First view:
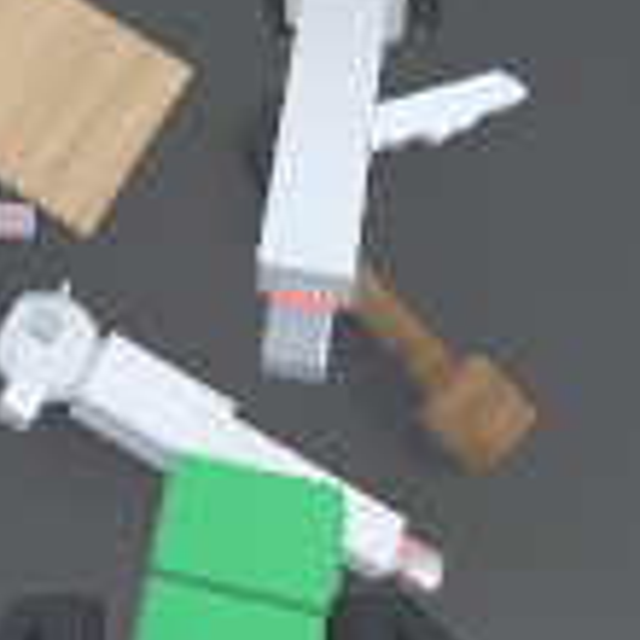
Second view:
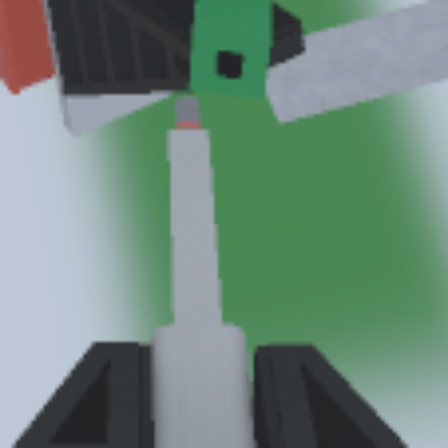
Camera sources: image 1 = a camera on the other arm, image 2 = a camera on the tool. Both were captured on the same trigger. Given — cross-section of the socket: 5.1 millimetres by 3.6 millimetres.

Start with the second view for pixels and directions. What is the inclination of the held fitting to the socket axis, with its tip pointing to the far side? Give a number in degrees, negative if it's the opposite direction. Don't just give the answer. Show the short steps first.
If it were straight, the held fitting would be seen about 50° from end-on
It's seen about 49° from end-on
Its back end leans 50 - 49 = 1° to the near side, so its tip points to the far side
=> 1
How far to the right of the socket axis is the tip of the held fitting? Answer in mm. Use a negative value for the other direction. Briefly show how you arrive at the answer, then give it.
Tip at (186,108), socket at (229,64)
Gap along the axis ≈ 6.8 mm
Pushed straight in, it lands at (190,68)
Its miss has a component of 38.4 px left
Scale that way ≈ 7.4 px/mm
Offset = 38.4 / 7.4 = 5.2 mm
=> -5.2
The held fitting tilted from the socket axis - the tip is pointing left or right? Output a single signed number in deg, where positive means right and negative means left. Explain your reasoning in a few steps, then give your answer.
Tip at (186,108)
30 mm back along its center line: (197,336)
If it were straight, that would be at (166,339)
The difference has a component of 31.2 px right
At about 9.66 px/mm, that's 31.2 / 9.66 = 3.2 mm
Its back end leans asin(3.2 / 30) = 6° that way, so its tip points left
=> -6
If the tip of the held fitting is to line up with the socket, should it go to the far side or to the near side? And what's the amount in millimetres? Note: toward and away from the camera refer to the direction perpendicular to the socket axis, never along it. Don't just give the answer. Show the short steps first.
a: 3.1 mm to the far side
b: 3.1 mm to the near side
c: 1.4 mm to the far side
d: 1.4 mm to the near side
The second view: tip at (186,108), socket at (229,64)
The first view: tip at (292,370), socket at (261,485)
Let g be the gap along the axis, d the offset away from the second view's camera, and s the offset to the right in the second view
s ≈ -5.2 mm
In the second view it looks 5.9 mm out along the axis: 0.74 g + 0.67 d + 0.02 s = 5.9
In the first view it looks 0.8 mm across the axis (right is positive): 0.99 d + 0.11 s = 0.8
Solving: g = 6.9 mm, d = 1.4 mm
=> d
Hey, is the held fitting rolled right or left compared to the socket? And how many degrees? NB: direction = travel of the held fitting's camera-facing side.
Unclear from this view: somewhere between 9° left and 19° right. I'd look again from closer, or from another side.
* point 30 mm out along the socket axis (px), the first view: (324,102)
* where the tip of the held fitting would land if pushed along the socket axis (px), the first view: (276,471)
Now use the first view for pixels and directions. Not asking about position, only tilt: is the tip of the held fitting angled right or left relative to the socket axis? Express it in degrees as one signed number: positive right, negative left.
1
